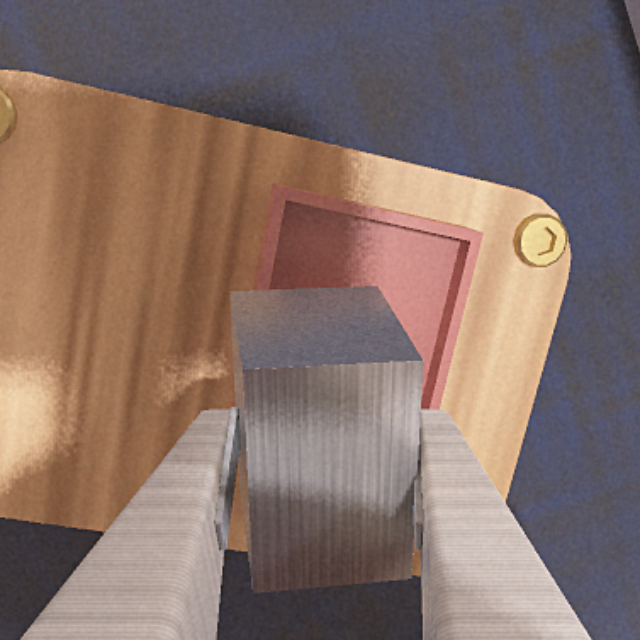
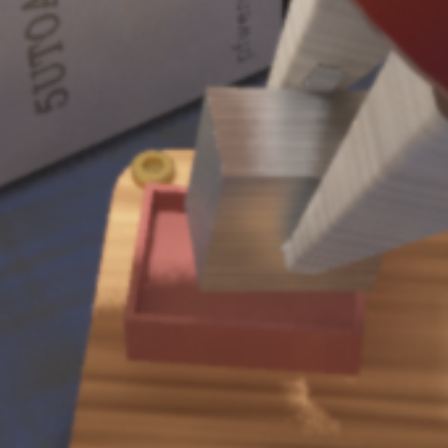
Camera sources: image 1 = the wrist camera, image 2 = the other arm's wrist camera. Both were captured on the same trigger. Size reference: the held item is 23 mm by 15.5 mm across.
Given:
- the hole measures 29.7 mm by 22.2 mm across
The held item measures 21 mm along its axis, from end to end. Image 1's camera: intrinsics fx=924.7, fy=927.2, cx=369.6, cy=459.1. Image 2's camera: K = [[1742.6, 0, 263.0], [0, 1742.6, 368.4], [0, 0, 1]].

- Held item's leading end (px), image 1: [305, 389]
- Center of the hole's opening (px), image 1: [352, 346]
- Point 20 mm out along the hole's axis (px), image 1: [380, 387]
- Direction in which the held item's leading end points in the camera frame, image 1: [-0.18, -0.47, 0.86]
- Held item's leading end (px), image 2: [277, 246]
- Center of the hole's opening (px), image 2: [250, 256]
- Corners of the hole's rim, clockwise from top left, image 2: [152, 190], [361, 203], [353, 327], [133, 312]
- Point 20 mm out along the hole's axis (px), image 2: [250, 157]
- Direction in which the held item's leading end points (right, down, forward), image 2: [-0.17, 0.63, 0.76]
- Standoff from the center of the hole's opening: 9 mm
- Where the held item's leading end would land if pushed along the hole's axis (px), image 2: [276, 291]
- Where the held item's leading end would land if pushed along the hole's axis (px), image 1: [298, 370]
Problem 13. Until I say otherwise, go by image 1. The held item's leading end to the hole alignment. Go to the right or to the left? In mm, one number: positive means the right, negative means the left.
7
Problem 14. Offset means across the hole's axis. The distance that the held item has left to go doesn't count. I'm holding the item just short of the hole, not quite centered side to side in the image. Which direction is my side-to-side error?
Leftward.
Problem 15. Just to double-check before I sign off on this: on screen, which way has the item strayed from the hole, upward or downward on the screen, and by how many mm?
Downward, 3 mm
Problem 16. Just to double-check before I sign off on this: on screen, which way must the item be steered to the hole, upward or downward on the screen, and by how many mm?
Upward, 3 mm
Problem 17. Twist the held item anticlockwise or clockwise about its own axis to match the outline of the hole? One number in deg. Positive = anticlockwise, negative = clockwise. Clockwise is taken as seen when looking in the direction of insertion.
-13
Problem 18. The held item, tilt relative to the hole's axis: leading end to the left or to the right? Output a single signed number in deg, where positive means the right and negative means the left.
-2
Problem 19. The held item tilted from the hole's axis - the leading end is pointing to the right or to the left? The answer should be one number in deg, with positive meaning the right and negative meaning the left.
-2
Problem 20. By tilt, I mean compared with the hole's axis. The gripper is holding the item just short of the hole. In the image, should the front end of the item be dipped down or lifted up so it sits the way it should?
down
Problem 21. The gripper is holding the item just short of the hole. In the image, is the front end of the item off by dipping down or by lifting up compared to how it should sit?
up
